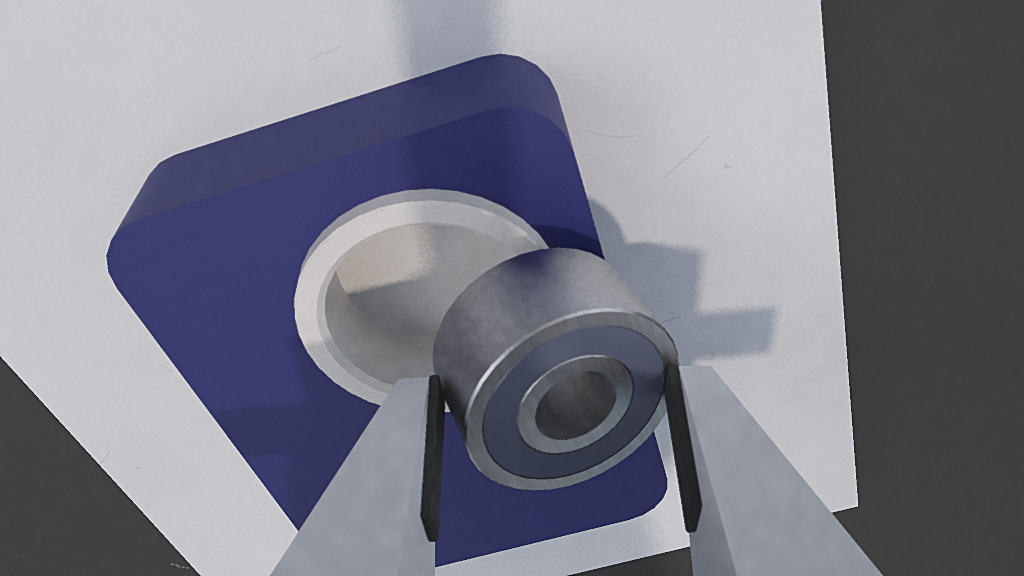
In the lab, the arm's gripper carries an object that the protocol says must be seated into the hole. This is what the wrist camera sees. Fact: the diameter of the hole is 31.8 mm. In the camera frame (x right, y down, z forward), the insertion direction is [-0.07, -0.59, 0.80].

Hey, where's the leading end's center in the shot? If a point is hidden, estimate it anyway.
(534, 339)

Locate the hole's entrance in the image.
(431, 318)

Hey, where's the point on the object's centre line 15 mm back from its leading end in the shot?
(576, 406)

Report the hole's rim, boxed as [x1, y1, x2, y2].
[324, 229, 536, 395]

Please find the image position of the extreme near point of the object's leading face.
(533, 250)

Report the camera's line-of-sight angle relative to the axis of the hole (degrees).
38°

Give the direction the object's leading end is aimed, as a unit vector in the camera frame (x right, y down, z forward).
[-0.34, -0.54, 0.77]

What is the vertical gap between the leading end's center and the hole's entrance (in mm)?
5.5 mm

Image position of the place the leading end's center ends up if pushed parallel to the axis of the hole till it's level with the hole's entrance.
(531, 316)

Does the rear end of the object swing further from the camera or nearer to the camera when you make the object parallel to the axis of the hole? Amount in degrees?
Further, 1°

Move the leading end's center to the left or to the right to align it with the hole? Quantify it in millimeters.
Left, 15.0 mm

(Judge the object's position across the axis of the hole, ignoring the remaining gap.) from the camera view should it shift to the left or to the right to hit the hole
to the left

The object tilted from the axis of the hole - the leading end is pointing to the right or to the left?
Left

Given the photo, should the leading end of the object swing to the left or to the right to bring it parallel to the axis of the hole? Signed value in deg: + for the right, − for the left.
16

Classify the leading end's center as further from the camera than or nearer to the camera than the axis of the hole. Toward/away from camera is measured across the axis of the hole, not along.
Further

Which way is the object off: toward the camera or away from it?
Away from the camera, 0.8 mm.
